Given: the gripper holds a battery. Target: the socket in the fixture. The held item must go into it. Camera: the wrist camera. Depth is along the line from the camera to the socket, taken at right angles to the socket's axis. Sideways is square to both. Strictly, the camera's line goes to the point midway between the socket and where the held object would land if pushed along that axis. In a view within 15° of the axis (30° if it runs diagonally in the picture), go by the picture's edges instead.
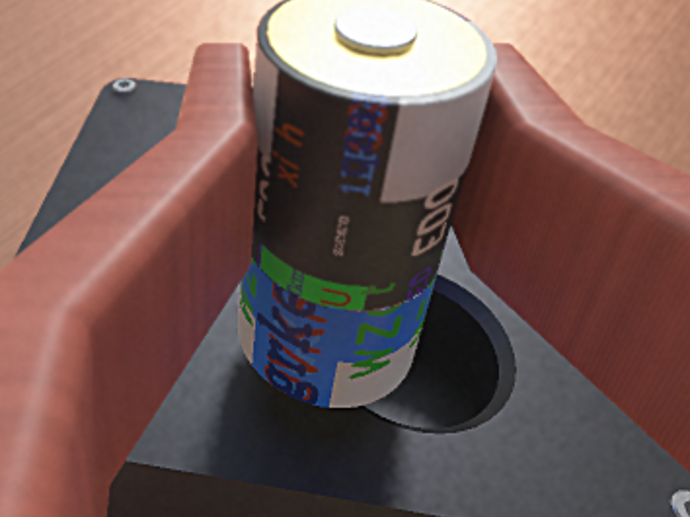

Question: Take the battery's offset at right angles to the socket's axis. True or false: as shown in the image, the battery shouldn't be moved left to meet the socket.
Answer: True
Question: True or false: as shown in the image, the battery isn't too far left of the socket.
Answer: False
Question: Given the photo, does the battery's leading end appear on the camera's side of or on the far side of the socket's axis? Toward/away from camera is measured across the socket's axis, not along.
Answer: Camera's side
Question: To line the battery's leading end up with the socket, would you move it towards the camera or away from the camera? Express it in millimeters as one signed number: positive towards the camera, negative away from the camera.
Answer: -9.0
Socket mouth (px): [411, 339]
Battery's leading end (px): [324, 328]
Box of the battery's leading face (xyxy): [237, 263, 413, 409]
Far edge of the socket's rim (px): [421, 277]
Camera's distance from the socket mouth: 12.5 cm
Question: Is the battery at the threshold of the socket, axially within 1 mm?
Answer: No
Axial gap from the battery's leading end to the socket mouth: 7.2 mm
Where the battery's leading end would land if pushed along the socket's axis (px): [319, 359]
